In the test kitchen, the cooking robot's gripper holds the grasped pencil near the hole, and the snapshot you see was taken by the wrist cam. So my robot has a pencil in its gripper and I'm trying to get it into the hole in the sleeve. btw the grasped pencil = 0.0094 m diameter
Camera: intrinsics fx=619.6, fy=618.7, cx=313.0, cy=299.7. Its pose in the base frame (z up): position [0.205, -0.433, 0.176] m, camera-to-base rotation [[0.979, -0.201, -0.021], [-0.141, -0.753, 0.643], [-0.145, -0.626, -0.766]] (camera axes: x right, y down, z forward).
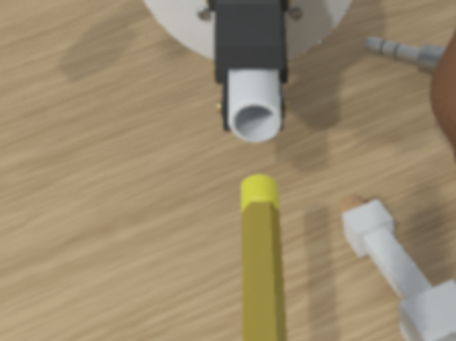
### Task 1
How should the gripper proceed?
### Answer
It's lined up and straight, so guide it straight in.
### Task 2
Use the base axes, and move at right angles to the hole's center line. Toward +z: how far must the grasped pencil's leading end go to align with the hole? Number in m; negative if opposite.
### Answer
0.0007
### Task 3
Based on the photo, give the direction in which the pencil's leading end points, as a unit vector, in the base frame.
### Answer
[0.08, 0.99, 0.10]
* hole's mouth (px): (255, 122)
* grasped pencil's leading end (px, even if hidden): (259, 185)
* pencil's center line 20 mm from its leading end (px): (261, 246)
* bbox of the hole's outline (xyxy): [233, 105, 276, 139]
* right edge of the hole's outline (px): (276, 122)
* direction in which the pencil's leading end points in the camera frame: [-0.07, -0.83, 0.56]
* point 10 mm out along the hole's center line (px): (256, 147)
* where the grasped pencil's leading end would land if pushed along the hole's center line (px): (257, 124)
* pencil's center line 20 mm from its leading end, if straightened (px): (261, 246)
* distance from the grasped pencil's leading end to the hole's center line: 0.0008 m
